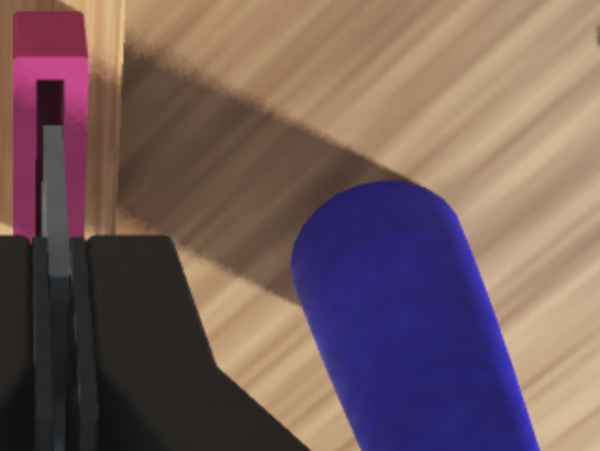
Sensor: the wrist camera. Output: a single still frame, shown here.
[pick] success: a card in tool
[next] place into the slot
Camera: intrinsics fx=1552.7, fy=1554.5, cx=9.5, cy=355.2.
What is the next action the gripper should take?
It's lined up and straight, so slide it straight in.
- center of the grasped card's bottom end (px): (51, 219)
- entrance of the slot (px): (49, 176)
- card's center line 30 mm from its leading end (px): (57, 368)
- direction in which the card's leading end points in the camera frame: [0.00, -0.56, 0.83]
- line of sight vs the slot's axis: 28 deg
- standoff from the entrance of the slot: 10 mm
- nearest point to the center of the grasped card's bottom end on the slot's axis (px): (51, 219)
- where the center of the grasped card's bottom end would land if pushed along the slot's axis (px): (49, 176)
